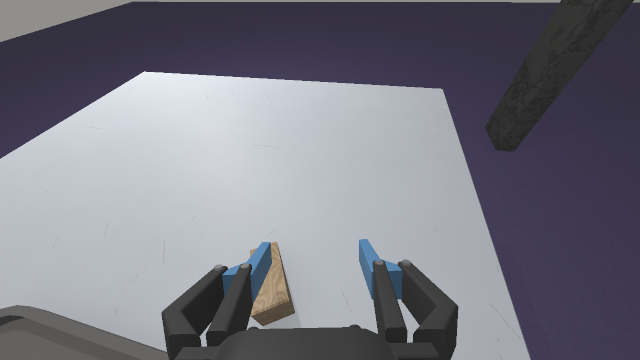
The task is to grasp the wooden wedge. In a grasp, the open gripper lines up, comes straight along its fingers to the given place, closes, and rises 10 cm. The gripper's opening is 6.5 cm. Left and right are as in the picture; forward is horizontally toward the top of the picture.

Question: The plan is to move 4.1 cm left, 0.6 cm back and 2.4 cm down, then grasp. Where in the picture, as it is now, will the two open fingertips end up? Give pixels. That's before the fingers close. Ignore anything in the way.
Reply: [226, 273] and [306, 271]

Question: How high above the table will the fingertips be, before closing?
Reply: 3.6 cm

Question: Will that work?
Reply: No
